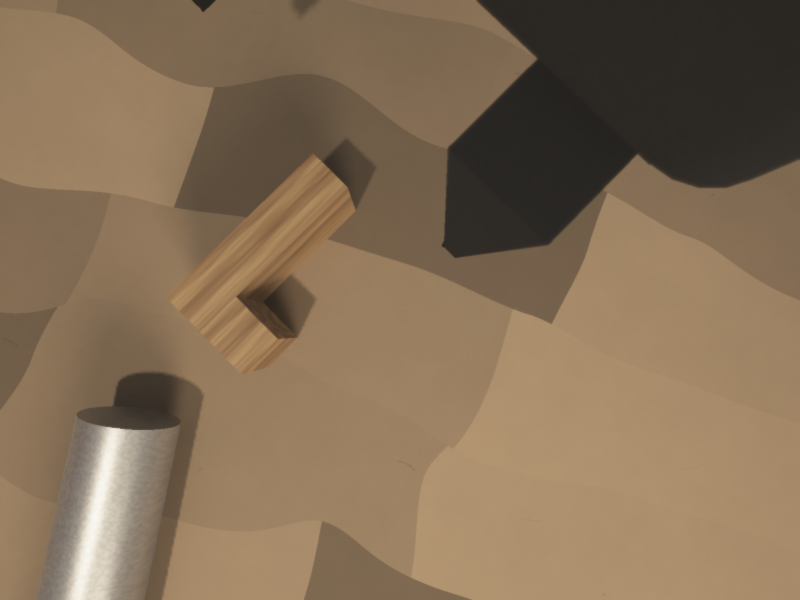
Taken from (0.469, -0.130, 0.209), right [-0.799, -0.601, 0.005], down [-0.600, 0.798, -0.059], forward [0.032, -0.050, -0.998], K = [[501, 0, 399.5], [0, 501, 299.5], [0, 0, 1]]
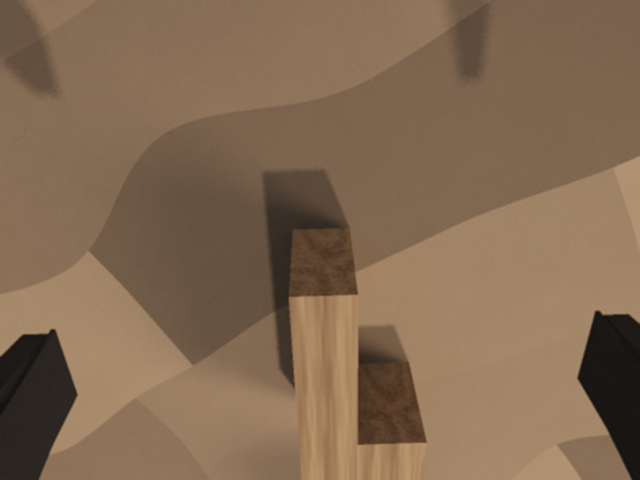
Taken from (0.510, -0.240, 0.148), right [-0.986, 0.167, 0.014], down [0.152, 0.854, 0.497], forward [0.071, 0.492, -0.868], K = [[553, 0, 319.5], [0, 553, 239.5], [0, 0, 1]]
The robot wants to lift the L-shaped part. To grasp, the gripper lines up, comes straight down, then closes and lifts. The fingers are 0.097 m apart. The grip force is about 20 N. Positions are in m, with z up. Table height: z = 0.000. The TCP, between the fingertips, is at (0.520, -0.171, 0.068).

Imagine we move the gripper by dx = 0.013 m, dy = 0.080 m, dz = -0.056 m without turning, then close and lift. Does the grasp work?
Yes.

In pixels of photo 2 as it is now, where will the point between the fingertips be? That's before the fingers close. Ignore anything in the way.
(323, 424)

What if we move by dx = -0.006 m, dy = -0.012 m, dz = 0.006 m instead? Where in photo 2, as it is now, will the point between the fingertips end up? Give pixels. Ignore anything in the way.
(352, 319)

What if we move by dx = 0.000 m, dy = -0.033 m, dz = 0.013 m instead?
(289, 239)

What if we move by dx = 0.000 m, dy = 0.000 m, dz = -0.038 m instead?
(322, 249)

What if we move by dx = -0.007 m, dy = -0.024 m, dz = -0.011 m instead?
(340, 210)

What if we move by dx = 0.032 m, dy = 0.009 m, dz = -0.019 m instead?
(190, 349)

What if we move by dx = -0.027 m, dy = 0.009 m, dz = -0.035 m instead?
(438, 272)
